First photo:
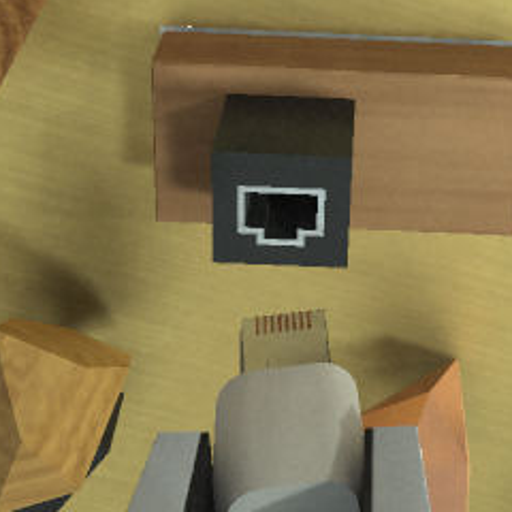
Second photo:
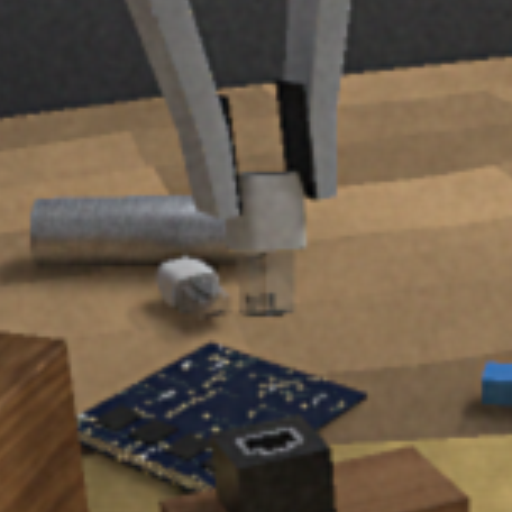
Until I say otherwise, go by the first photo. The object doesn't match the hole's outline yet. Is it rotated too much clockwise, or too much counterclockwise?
It's rotated too much counterclockwise.

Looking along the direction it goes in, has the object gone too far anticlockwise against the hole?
Yes

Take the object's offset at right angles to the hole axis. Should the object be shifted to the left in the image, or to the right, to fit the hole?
It should be shifted to the left.

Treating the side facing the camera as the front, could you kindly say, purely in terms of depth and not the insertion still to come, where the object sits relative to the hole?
In front of it

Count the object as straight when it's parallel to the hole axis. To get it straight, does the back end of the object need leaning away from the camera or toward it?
Away from the camera

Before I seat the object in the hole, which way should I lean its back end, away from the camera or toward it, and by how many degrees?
Away from the camera, by 8 degrees.

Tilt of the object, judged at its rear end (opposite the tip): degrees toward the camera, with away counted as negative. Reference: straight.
8°

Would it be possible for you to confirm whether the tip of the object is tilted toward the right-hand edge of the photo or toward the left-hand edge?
It is tilted toward the left-hand edge.

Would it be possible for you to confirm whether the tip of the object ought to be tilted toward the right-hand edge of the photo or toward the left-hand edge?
It ought to be tilted toward the right-hand edge.

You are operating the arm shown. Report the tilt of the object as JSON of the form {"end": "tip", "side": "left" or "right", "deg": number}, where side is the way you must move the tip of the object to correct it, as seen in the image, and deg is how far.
{"end": "tip", "side": "right", "deg": 6}
